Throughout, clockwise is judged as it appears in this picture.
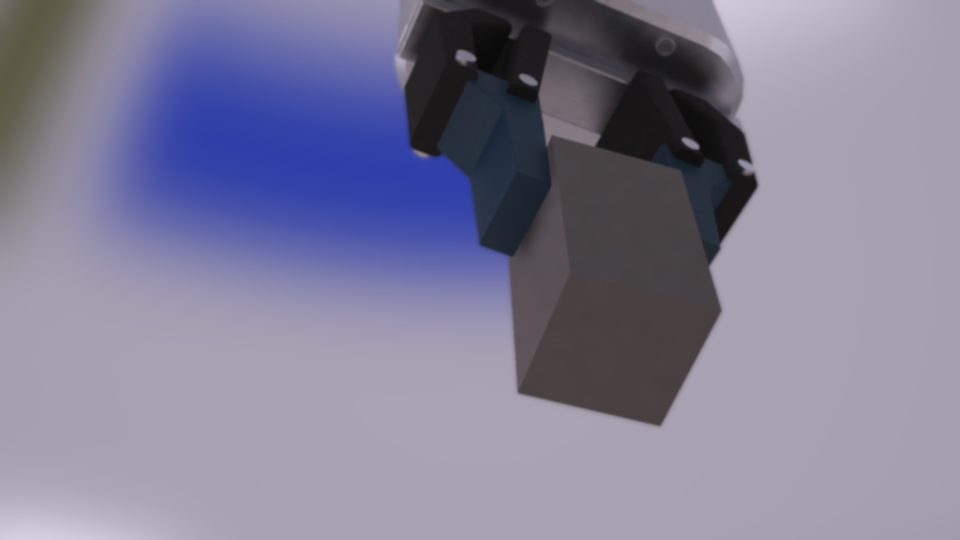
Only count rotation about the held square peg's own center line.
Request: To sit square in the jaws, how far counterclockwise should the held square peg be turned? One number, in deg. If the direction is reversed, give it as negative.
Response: -6
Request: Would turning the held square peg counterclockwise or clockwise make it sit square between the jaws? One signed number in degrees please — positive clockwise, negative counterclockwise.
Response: 6
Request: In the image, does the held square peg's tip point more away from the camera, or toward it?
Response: toward
